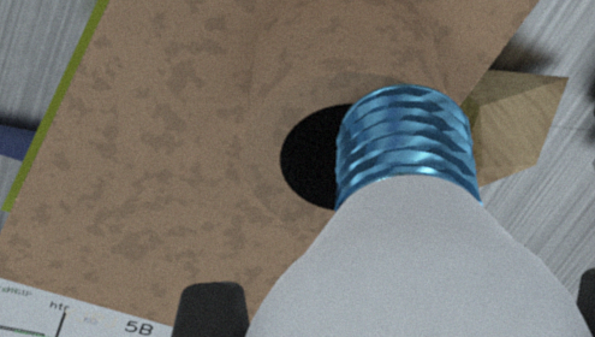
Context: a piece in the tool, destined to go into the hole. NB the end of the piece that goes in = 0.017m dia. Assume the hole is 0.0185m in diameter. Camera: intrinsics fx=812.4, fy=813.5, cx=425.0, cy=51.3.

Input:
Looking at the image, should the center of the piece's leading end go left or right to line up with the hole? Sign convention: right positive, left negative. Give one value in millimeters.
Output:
-7.1
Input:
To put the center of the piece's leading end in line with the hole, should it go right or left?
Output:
Left
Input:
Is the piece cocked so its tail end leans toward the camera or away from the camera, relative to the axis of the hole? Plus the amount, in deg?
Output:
Away, 1°
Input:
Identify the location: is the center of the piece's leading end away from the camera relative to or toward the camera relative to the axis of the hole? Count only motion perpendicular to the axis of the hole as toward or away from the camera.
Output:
Toward
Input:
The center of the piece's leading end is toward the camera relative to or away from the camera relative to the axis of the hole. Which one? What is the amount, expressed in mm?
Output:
Toward, 4.8 mm
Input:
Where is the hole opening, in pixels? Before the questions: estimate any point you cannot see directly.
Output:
(350, 160)
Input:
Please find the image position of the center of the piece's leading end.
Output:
(404, 133)
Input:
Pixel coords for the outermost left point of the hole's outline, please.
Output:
(280, 166)
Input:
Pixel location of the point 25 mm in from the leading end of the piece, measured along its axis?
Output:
(412, 290)
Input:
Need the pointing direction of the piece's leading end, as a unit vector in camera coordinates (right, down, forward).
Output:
[-0.06, -0.56, 0.83]
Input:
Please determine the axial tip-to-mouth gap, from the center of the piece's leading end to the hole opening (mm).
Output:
1.5 mm
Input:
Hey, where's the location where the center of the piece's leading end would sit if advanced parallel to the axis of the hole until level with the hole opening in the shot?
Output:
(403, 126)
